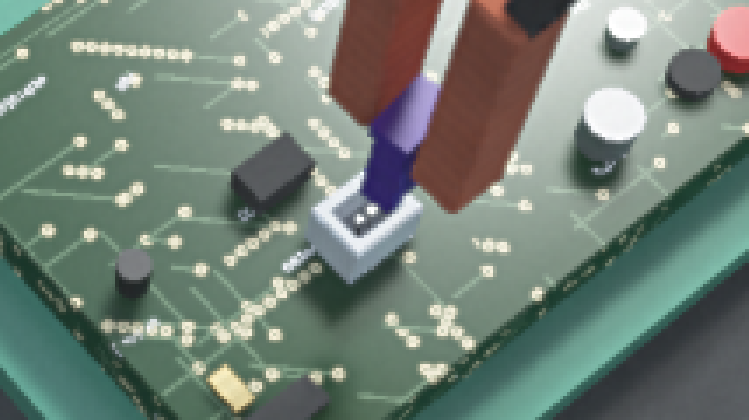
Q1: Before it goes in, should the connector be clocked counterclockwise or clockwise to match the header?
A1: clockwise
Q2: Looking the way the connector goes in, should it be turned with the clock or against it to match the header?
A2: With it
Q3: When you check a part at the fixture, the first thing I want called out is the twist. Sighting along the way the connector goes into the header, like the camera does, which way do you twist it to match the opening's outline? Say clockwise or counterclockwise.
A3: clockwise
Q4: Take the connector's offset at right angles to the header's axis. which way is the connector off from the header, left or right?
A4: right
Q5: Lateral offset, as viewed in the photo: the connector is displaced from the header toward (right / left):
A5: Right
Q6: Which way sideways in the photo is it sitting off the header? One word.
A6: right
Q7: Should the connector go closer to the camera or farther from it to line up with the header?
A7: Farther
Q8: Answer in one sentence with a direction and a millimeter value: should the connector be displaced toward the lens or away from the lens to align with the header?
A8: It should be displaced 2.9 mm away from the lens.
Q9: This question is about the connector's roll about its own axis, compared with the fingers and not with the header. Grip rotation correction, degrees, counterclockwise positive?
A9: -9°
